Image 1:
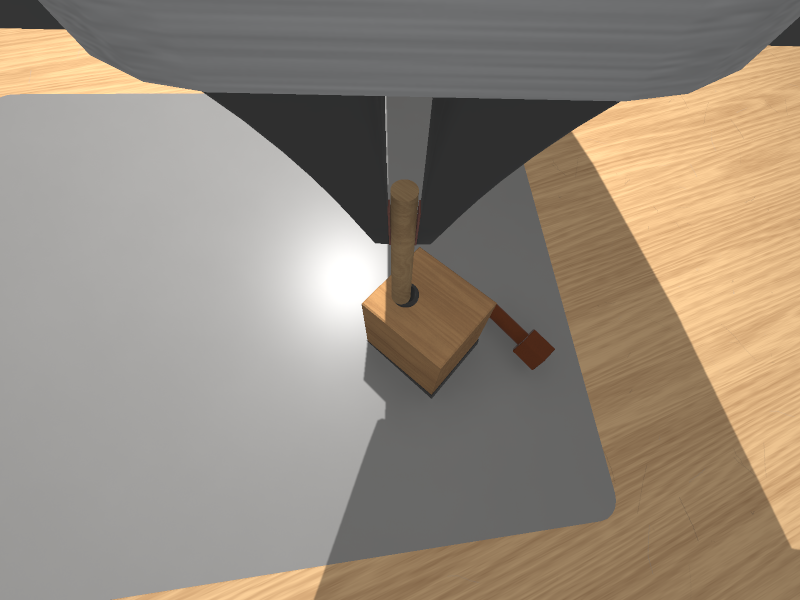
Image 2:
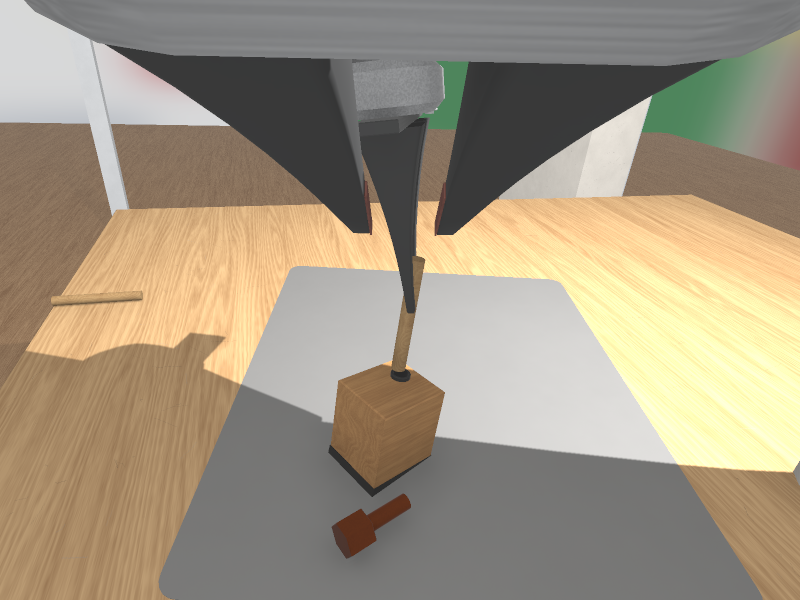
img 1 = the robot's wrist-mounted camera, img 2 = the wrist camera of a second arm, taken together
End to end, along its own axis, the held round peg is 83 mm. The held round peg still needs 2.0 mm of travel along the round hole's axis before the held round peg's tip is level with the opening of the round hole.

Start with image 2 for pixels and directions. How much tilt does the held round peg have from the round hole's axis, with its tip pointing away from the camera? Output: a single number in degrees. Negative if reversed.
0.0
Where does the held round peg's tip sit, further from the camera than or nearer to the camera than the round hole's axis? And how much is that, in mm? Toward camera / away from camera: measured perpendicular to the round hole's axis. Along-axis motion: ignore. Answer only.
2.7 mm further
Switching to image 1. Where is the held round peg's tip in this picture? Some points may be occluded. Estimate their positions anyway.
(400, 295)
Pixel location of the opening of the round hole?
(405, 293)
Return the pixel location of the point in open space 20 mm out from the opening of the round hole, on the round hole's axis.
(406, 275)
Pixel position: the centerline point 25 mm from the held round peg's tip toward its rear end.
(401, 272)
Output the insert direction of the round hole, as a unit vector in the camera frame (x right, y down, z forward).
[-0.01, 0.44, 0.90]
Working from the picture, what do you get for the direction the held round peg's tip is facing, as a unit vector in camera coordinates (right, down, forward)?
[-0.01, 0.44, 0.90]
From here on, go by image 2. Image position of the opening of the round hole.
(400, 372)
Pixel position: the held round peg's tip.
(398, 367)
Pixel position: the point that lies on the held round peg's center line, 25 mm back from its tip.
(403, 337)
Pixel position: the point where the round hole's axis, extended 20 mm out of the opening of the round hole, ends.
(405, 348)
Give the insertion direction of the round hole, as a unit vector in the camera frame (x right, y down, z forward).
[-0.15, 0.89, 0.42]
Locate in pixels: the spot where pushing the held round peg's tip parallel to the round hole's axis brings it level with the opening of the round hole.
(397, 370)
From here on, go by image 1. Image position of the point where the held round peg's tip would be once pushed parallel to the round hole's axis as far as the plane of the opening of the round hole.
(400, 297)
